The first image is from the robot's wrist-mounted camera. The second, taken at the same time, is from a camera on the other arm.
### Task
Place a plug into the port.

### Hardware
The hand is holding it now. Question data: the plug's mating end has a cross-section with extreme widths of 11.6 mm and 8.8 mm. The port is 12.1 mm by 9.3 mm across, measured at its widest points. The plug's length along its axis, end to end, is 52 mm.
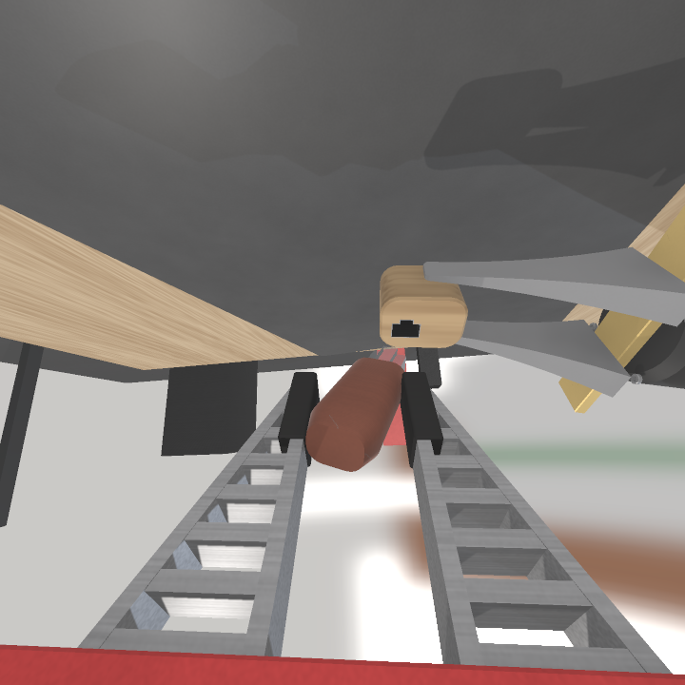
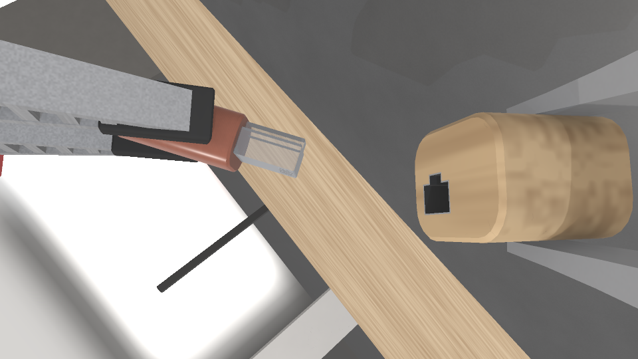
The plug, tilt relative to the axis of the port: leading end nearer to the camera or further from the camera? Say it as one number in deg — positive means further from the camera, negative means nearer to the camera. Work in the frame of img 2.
-18
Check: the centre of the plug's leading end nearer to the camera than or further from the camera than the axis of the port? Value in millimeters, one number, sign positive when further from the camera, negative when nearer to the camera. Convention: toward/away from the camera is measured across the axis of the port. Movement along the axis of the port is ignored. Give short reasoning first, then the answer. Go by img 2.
Img 2: leading end at x=299, y=162, port at x=436, y=198
Img 1: leading end at x=389, y=361, port at x=405, y=330
Let g be the gap along the axis, d the offset away from img 2's camera, and s the offset downward in img 2
s ≈ -8.8 mm
In img 2 it looks 32.3 mm out along the axis: 0.88 g + 0.48 d + 0.02 s = 32.3
In img 1 it looks -6.8 mm across the axis (right is positive): -0.96 d - 0.27 s = -6.8
Solving: g = 31.7 mm, d = 9.6 mm
Answer: 9.6
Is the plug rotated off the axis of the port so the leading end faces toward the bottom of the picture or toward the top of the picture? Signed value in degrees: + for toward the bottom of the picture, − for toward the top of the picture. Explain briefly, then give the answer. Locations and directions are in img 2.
Leading end at x=299, y=162
20 mm back along its center line: x=221, y=138
If it were straight, that would be at x=215, y=161
The difference has a component of 24.5 px toward the top of the picture
At about 4.17 px/mm, that's 24.5 / 4.17 = 5.9 mm
Its tail end leans asin(5.9 / 20) = 17° that way, so its leading end points toward the bottom of the picture
Answer: 17
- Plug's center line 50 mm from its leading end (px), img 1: x=337, y=443
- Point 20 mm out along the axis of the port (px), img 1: x=408, y=360
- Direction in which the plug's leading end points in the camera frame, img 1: [0.36, -0.32, 0.88]
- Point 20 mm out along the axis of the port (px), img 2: x=358, y=199
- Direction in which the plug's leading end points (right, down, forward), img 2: [0.95, 0.29, -0.05]
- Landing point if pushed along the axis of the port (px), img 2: x=418, y=163
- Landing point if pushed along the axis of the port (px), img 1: x=387, y=312
